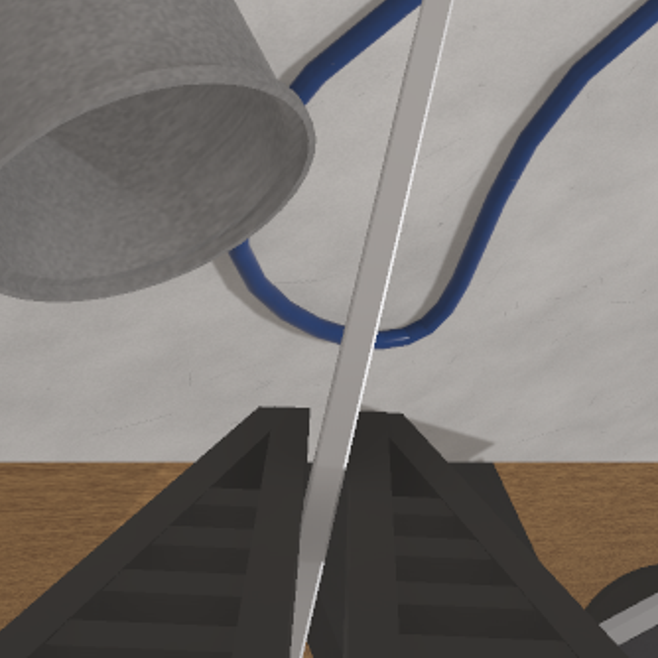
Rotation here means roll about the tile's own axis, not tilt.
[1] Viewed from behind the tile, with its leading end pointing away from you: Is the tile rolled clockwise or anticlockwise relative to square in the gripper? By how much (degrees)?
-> 10 degrees clockwise

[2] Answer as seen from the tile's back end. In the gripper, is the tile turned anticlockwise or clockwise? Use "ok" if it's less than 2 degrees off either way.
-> Clockwise
